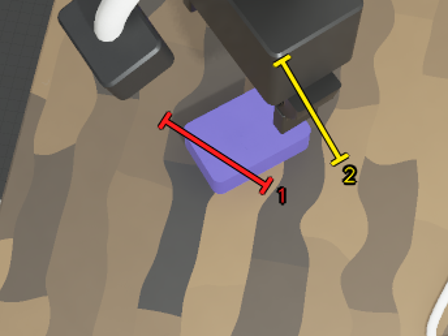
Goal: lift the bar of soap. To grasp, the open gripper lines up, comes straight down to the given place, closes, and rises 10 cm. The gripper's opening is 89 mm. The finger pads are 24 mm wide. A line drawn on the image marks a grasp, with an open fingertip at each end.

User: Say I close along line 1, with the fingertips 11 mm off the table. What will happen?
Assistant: It's held firmly, and lifts cleanly.
